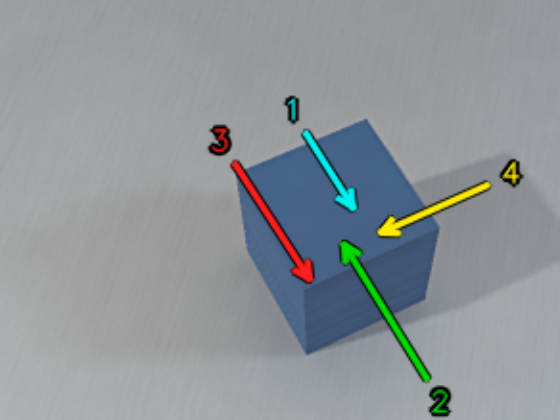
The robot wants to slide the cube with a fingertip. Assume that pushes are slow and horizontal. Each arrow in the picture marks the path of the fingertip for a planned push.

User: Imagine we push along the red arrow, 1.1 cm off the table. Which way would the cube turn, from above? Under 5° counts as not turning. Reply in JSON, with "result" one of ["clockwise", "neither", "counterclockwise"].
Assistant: {"result": "counterclockwise"}
